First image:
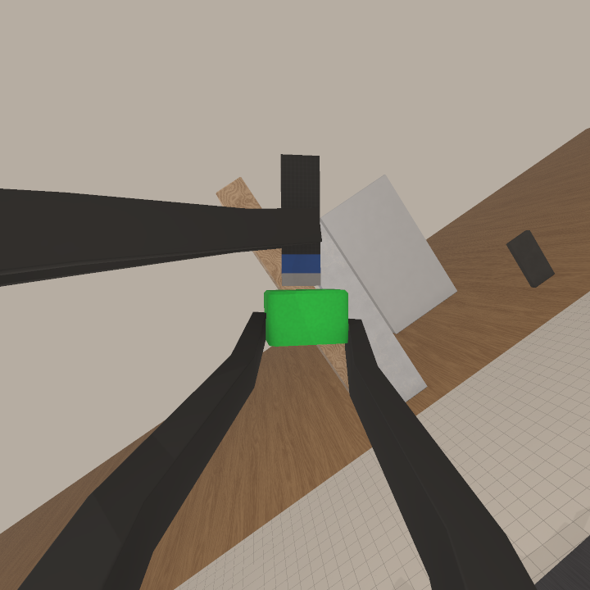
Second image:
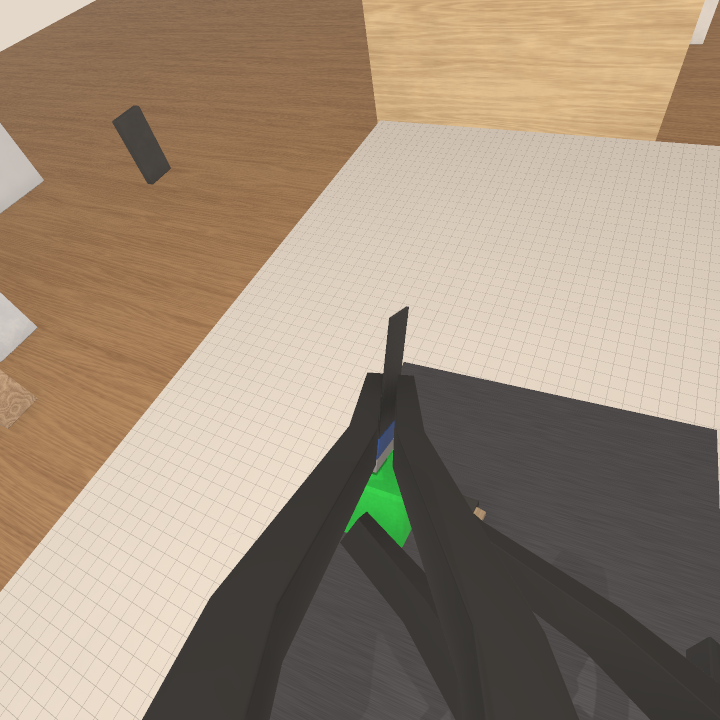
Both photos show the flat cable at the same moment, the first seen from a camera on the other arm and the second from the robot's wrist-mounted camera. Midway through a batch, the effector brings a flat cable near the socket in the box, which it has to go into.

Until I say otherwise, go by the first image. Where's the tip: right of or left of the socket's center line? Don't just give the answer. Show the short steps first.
Tip at (301, 285), socket at (305, 289)
Gap along the axis ≈ 1.3 mm
Pushed straight in, it lands at (301, 290)
Its miss has a component of 4.4 px left
Scale that way ≈ 3.11 px/mm
Offset = 4.4 / 3.11 = 1.4 mm
Answer: Left
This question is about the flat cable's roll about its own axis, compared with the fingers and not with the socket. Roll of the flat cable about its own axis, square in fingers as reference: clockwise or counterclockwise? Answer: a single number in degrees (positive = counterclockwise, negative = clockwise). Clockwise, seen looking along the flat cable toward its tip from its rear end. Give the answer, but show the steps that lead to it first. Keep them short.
Across its tip, its midline runs from (281, 286) to (320, 285)
Square in the fingers, that would run from (283, 286) to (318, 285)
So it's rolled about 19° clockwise
Answer: -19
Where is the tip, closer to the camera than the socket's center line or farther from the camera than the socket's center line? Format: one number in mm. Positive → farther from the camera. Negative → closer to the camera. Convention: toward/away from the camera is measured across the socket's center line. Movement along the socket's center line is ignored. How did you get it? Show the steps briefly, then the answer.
The first image: tip at (301, 285), socket at (305, 289)
The second image: tip at (382, 460), socket at (382, 460)
Let g be the gap along the axis, d the offset away from the first image's camera, and s the offset to the right in the first image
s ≈ -1.4 mm
In the first image it looks 1.3 mm out along the axis: 1.0 g + 0.02 d = 1.3
In the second image it looks 0.0 mm across the axis (right is positive): -0.89 d + 0.46 s = 0.0
Solving: g = 1.3 mm, d = -0.7 mm
Answer: -0.7
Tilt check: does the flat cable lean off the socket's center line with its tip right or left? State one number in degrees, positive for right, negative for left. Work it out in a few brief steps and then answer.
Tip at (301, 285)
30 mm back along its center line: (300, 191)
If it were straight, that would be at (299, 191)
The difference has a component of 0.7 px right
At about 3.15 px/mm, that's 0.7 / 3.15 = 0.2 mm
Its rear end leans asin(0.2 / 30) = 0° that way
Answer: 0
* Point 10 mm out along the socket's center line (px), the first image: (305, 258)
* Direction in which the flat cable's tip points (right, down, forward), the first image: [0.01, 1.00, 0.03]
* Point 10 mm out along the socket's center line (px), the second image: (386, 429)
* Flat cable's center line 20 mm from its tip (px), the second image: (390, 393)
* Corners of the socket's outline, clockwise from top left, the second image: (388, 448), (394, 450), (376, 474), (370, 472)
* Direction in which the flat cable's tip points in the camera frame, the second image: [-0.08, 0.93, 0.37]
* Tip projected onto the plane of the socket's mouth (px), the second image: (382, 464)
